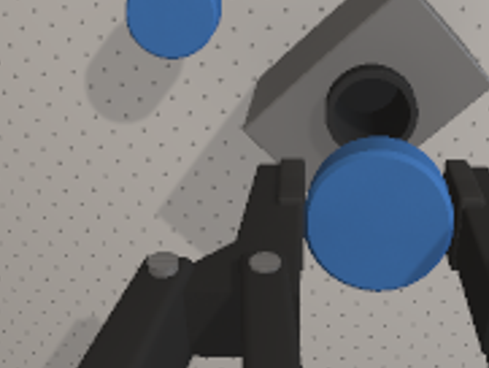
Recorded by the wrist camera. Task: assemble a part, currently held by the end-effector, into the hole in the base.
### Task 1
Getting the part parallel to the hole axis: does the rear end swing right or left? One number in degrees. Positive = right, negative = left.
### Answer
3

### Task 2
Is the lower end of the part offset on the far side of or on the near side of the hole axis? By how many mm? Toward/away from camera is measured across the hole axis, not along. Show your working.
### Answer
Tip at [378, 174], hole at [372, 115]
Gap along the axis ≈ 31.4 mm
Pushed straight in, it lands at [370, 122]
Its miss has a component of 7.2 px to the far side
Scale that way ≈ 3.58 px/mm
Offset = 7.2 / 3.58 = 2.0 mm
=> Far side, 2.0 mm

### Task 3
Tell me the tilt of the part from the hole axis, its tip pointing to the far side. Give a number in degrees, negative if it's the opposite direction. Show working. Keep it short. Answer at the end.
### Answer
Tip at [378, 174]
30 mm back along its center line: [378, 224]
If it were straight, that would be at [389, 245]
The difference has a component of 21.5 px to the near side
At about 4.79 px/mm, that's 21.5 / 4.79 = 4.5 mm
Its rear end leans asin(4.5 / 30) = 9° that way, so its tip points to the far side
=> 9
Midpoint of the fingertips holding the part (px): [373, 193]
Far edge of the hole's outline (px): [377, 150]
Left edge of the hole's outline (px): [333, 121]
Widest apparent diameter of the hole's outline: 77 px
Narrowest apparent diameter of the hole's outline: 72 px
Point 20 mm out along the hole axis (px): [377, 145]
